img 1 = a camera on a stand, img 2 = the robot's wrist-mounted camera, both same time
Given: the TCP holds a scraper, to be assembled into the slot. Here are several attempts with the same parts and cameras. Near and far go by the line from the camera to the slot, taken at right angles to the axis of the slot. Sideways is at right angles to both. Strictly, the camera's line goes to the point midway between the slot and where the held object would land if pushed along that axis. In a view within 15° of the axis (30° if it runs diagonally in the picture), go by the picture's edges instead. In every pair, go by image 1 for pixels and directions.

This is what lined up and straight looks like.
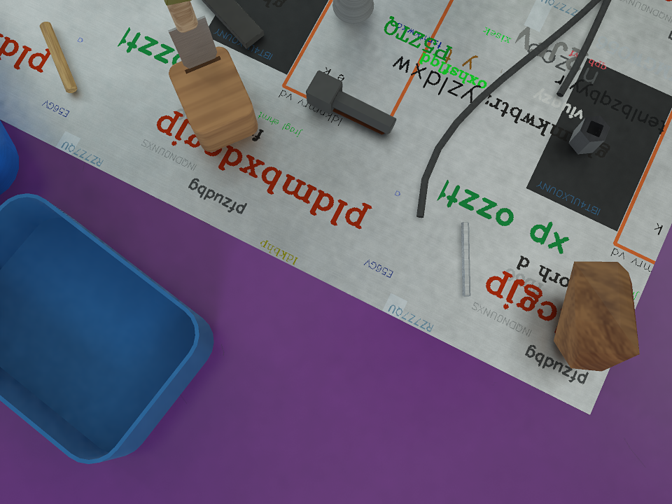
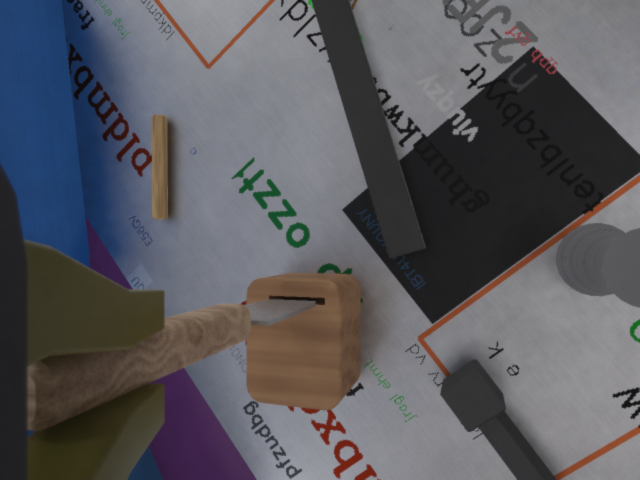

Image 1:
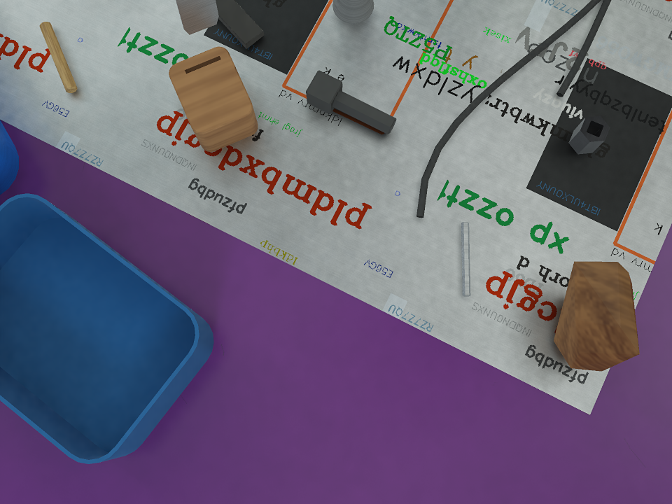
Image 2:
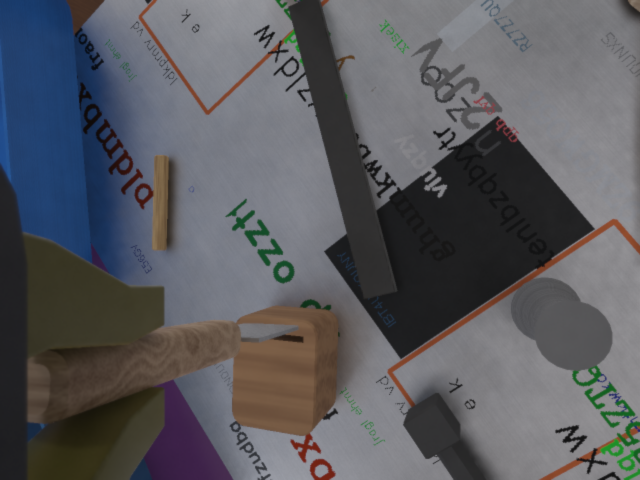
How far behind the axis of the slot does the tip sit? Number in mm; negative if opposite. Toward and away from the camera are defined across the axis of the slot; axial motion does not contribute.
11.8
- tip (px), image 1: x=202, y=29

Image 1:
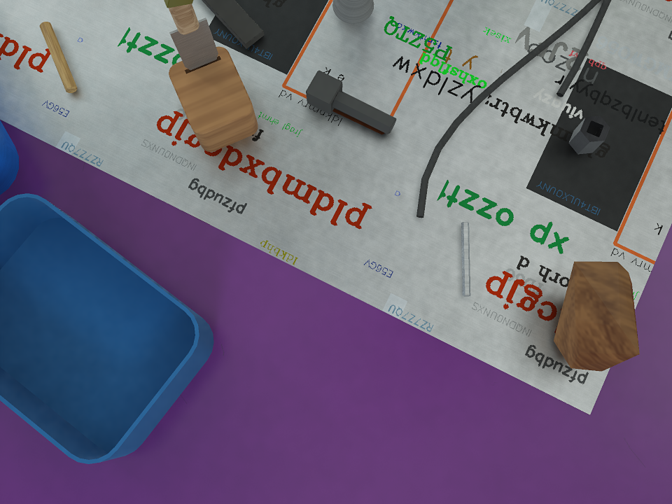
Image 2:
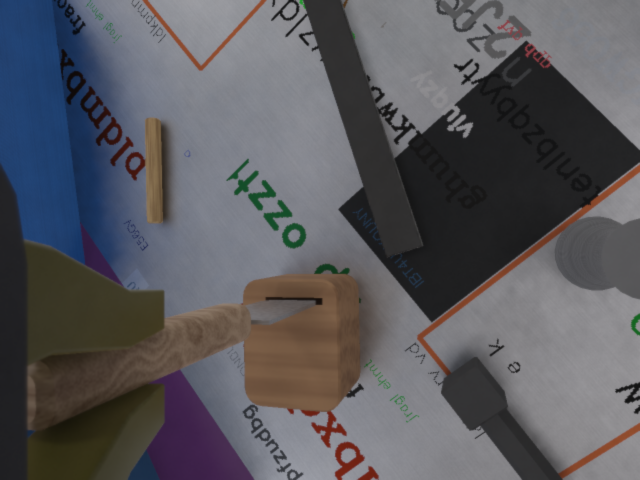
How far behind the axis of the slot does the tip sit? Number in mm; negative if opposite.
0.0
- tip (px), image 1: x=203, y=64
